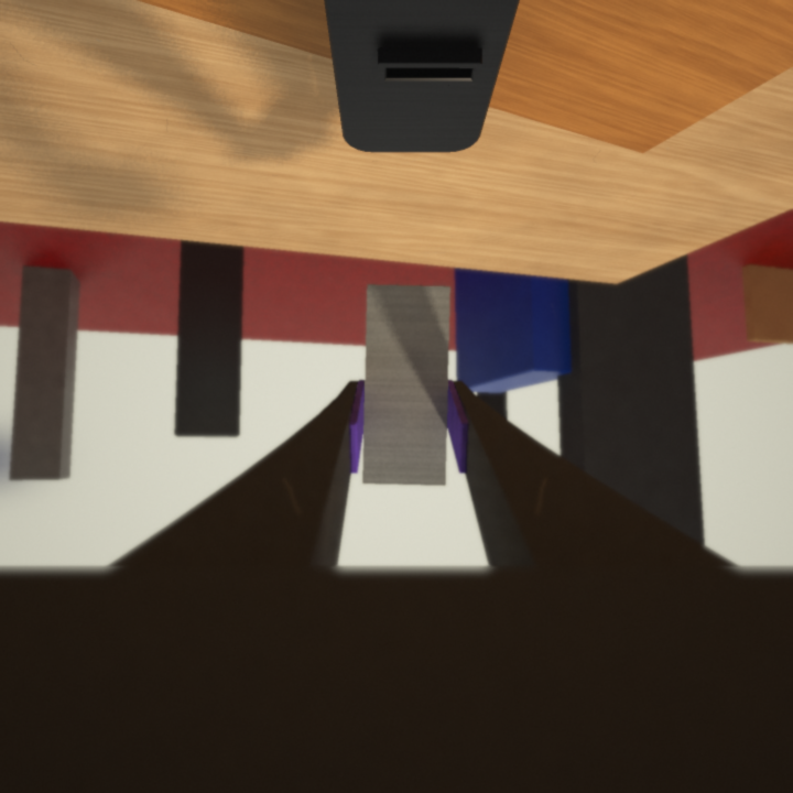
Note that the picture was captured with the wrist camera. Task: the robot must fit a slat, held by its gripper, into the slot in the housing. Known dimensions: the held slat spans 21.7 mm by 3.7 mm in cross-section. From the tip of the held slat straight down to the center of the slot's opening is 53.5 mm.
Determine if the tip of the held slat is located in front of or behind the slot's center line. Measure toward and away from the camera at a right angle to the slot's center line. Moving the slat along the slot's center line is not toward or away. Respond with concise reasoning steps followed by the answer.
Tip at (408, 286), slot at (429, 74)
Gap along the axis ≈ 53.5 mm
Pushed straight in, it lands at (406, 96)
Its miss has a component of 20.8 px away from the viewer
Scale that way ≈ 2.39 px/mm
Offset = 20.8 / 2.39 = 8.7 mm
Final answer: Behind

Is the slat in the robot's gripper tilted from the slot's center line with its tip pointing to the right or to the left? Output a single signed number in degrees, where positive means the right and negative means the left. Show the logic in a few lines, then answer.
Tip at (408, 286)
50 mm back along its center line: (404, 475)
If it were straight, that would be at (410, 477)
The difference has a component of 6.5 px to the left
At about 3.86 px/mm, that's 6.5 / 3.86 = 1.7 mm
Its back end leans asin(1.7 / 50) = 2° that way, so its tip points to the right
Final answer: 2

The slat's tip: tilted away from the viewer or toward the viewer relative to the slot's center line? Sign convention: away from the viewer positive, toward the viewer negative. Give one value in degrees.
-5

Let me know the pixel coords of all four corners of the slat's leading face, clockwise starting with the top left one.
(367, 284), (450, 286), (448, 288), (367, 286)

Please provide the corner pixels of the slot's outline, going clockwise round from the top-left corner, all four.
(386, 69), (473, 69), (470, 79), (386, 79)

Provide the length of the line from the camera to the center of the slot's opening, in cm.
17.2 cm

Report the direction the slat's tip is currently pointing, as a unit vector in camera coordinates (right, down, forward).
[0.02, -1.00, 0.01]

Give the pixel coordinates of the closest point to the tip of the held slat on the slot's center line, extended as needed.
(431, 275)
